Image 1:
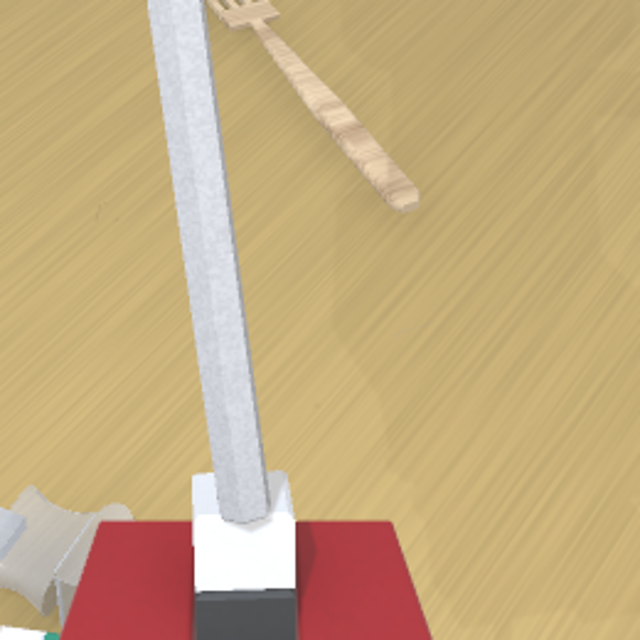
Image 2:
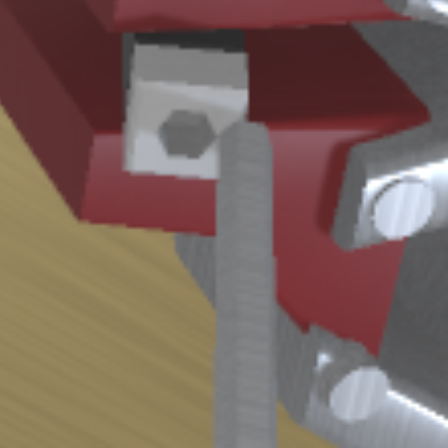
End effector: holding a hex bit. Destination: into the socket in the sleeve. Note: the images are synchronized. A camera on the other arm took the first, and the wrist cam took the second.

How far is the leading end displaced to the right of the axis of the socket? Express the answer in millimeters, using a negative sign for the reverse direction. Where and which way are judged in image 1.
0.3
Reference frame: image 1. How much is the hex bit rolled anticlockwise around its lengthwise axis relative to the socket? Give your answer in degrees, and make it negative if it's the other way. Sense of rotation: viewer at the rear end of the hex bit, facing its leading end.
-9.0
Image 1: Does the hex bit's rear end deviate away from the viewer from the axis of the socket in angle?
Yes
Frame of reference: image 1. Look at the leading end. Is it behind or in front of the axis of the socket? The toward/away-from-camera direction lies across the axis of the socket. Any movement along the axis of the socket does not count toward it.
In front
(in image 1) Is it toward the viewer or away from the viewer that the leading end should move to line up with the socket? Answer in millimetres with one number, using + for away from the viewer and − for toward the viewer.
3.6
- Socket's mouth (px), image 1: (241, 492)
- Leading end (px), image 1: (246, 513)
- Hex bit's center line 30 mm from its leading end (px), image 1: (181, 44)
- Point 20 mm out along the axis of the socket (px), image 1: (235, 197)
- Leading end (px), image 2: (244, 139)
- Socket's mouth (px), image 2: (186, 134)
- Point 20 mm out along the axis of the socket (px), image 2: (197, 312)
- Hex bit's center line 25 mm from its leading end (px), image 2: (245, 407)
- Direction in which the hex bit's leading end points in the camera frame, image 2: [0.01, -0.61, 0.79]
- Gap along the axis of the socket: 0.3 mm
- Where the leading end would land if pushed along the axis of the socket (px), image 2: (244, 137)
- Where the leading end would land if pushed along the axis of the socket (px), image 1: (246, 517)
